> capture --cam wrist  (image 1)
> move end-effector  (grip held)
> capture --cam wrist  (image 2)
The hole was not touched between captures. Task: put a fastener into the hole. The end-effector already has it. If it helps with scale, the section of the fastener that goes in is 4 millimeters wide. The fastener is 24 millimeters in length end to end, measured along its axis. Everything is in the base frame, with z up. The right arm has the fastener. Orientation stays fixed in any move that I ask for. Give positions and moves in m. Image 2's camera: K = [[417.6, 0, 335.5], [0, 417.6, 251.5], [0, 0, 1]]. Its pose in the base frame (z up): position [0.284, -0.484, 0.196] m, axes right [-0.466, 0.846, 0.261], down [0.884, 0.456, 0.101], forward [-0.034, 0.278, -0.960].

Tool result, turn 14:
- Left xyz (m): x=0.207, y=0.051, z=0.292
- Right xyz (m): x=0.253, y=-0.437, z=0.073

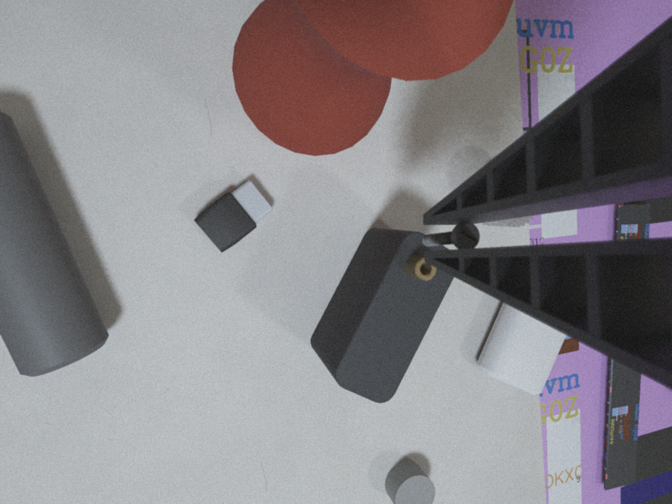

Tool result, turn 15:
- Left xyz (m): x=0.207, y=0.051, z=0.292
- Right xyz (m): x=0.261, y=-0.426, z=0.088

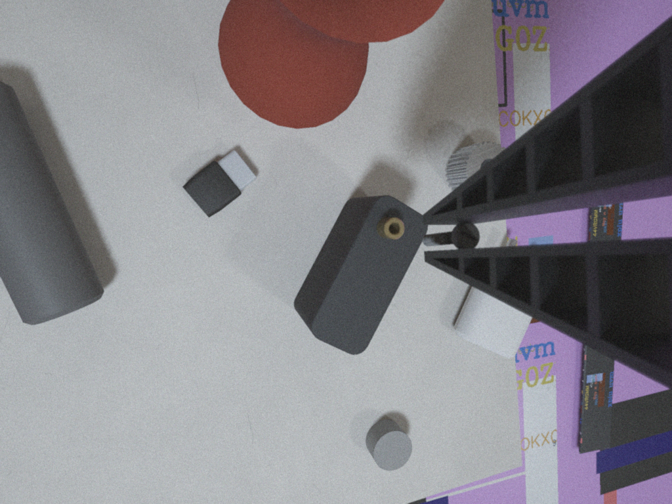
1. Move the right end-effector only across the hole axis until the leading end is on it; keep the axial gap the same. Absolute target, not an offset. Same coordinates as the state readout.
x=0.259, y=-0.429, z=0.088
